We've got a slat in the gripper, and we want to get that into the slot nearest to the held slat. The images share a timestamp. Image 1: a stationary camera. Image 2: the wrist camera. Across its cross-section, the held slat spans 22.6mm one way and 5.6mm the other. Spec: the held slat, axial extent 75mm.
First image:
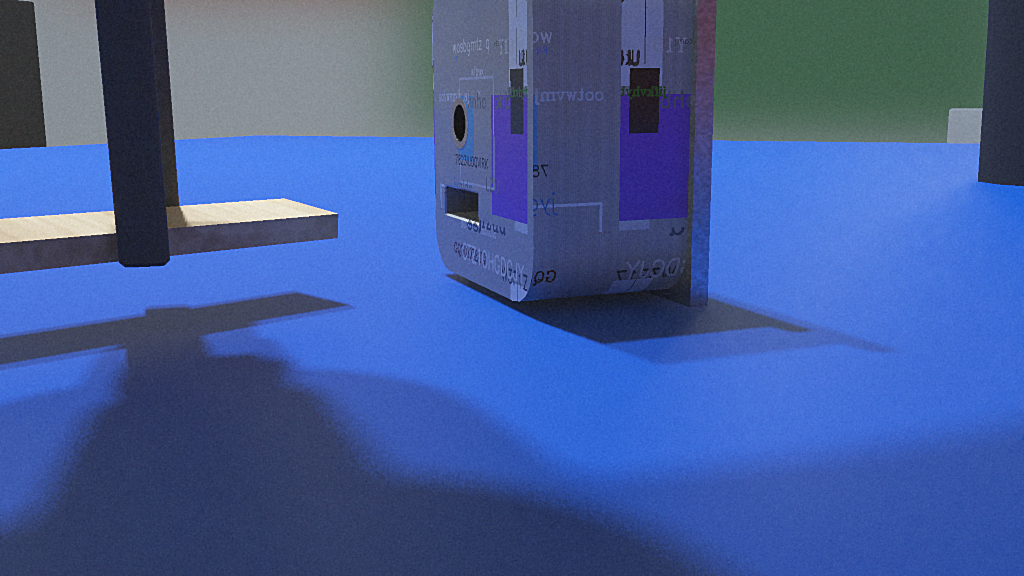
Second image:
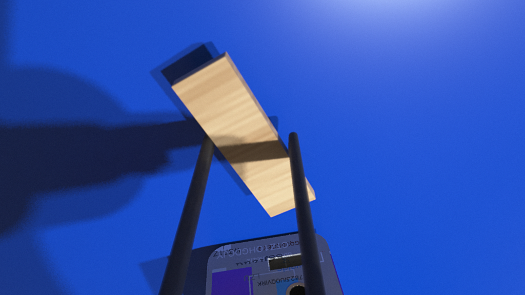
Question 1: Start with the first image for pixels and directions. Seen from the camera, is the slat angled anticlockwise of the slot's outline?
No

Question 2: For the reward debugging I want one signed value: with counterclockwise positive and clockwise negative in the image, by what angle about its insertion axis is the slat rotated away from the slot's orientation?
-5°

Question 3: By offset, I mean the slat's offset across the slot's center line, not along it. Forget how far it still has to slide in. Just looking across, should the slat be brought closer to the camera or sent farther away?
closer

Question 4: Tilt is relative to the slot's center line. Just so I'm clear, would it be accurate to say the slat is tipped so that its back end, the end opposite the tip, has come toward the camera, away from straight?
Yes

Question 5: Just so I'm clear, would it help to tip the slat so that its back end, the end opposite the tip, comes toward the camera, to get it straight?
No

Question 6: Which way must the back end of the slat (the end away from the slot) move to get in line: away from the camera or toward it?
Away from the camera

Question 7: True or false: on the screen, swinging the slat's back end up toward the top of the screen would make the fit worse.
False

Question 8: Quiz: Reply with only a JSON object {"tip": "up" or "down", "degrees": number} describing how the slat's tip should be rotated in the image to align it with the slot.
{"tip": "down", "degrees": 2}

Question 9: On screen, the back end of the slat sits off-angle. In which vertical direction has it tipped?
Down

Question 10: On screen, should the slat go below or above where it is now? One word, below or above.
above
